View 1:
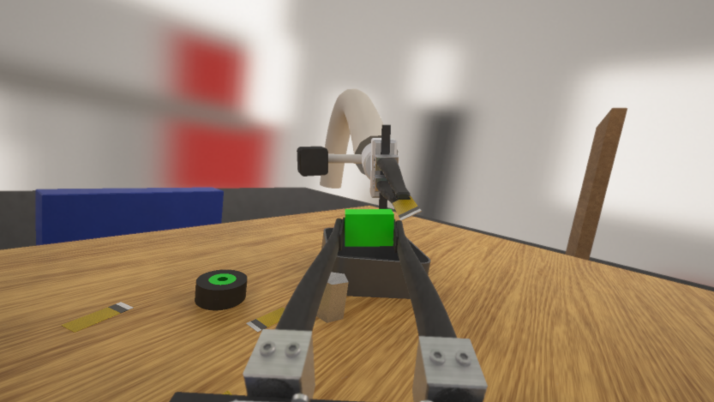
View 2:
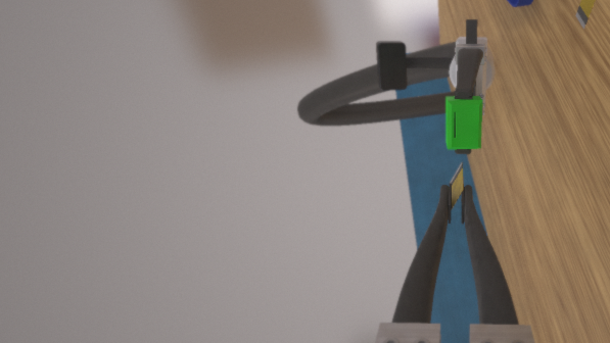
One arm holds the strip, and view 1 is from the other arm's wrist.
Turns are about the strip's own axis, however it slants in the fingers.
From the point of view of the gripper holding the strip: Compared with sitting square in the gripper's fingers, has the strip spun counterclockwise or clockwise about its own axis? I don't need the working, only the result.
Clockwise
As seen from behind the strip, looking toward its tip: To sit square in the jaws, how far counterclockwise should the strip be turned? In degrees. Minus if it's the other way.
28
